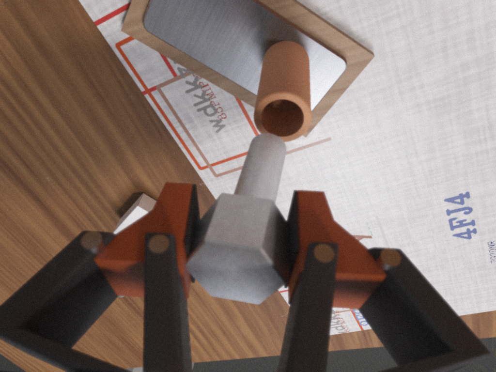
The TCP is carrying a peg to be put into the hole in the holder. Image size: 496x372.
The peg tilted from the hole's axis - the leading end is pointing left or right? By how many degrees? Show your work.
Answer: Leading end at (268, 148)
50 mm back along its center line: (236, 266)
If it were straight, that would be at (255, 265)
The difference has a component of 19.5 px left
At about 4.04 px/mm, that's 19.5 / 4.04 = 4.8 mm
Its back end leans asin(4.8 / 50) = 6° that way, so its leading end points right
=> 6° right
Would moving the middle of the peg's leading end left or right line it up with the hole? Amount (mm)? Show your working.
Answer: Leading end at (268, 148), hole at (282, 118)
Gap along the axis ≈ 8.2 mm
Pushed straight in, it lands at (269, 135)
Its miss has a component of 11.1 px left
Scale that way ≈ 2.87 px/mm
Offset = 11.1 / 2.87 = 3.9 mm
=> 3.9 mm right
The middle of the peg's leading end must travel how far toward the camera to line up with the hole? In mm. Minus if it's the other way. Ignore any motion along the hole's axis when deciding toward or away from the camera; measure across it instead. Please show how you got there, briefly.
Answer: Leading end at (268, 148), hole at (282, 118)
Gap along the axis ≈ 8.2 mm
Pushed straight in, it lands at (269, 135)
Its miss has a component of 17.7 px away from the camera
Scale that way ≈ 2.46 px/mm
Offset = 17.7 / 2.46 = 7.2 mm
=> 7.2
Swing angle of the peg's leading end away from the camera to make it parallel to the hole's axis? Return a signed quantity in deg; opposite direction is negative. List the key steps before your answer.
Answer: If it were straight, the peg would be seen about 35° from end-on
It's seen about 37° from end-on
Its back end leans 37 - 35 = 2° away from the camera, so its leading end points toward the camera
=> 2
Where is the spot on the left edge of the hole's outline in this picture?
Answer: (260, 116)
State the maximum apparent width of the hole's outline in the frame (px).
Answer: 43
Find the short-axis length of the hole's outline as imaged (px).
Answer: 37
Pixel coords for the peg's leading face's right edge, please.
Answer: (286, 151)
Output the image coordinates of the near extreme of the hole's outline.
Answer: (284, 99)
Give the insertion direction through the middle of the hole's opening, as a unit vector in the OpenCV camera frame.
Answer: [0.10, -0.64, 0.76]
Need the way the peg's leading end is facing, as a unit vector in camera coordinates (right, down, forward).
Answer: [0.20, -0.65, 0.73]
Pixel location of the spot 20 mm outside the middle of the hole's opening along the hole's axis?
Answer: (279, 152)
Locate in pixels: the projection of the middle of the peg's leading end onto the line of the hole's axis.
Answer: (281, 131)
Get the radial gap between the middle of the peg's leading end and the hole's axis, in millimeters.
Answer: 8.2
